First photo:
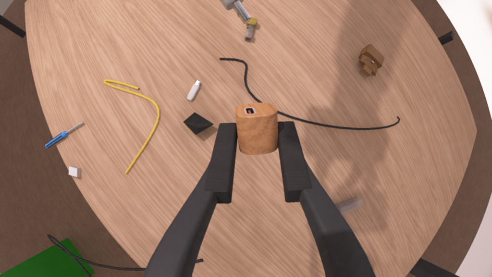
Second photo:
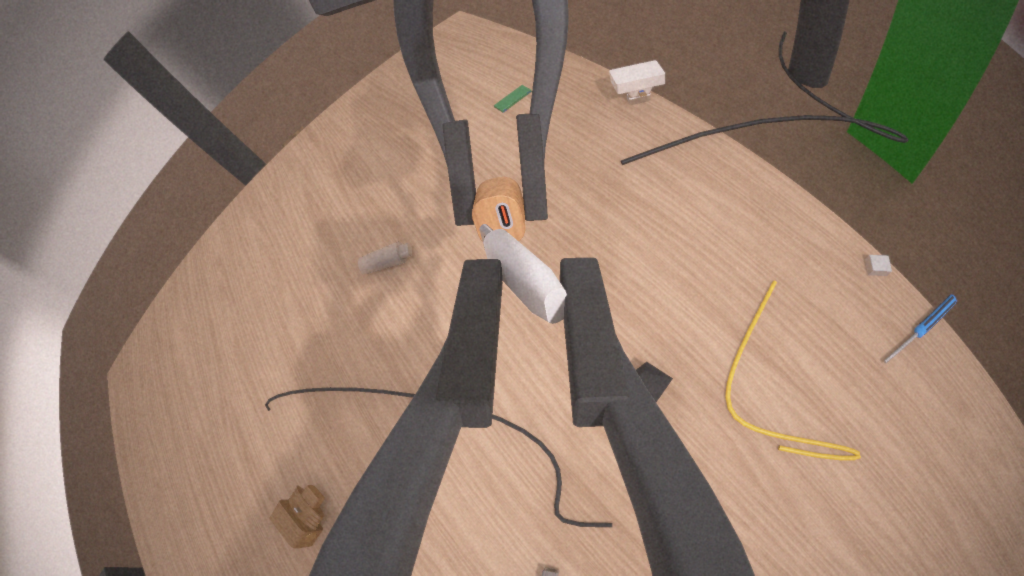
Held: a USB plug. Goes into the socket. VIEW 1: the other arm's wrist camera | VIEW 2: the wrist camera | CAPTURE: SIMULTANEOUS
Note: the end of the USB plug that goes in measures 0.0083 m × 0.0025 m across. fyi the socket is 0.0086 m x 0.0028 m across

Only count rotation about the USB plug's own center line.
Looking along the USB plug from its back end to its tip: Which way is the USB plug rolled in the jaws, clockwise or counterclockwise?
Counterclockwise
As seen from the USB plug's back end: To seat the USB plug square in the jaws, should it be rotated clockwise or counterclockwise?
Clockwise
